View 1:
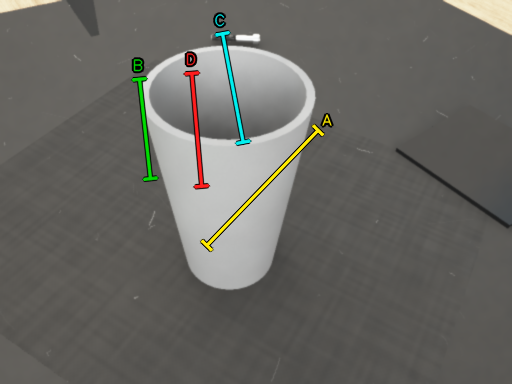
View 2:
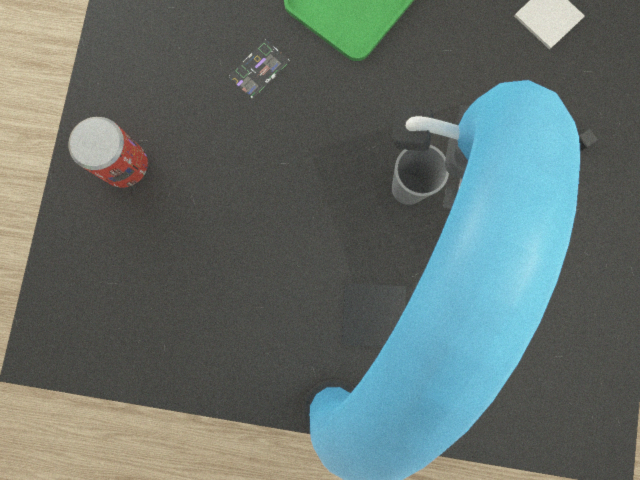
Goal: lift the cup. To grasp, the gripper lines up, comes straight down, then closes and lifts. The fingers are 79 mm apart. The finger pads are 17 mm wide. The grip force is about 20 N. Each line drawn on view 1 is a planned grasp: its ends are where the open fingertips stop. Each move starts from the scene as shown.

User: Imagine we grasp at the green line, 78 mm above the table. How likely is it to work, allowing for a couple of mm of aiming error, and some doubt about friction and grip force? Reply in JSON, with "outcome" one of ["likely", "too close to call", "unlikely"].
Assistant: {"outcome": "unlikely"}

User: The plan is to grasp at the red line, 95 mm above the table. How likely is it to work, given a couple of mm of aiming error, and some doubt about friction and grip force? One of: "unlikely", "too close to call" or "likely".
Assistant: likely
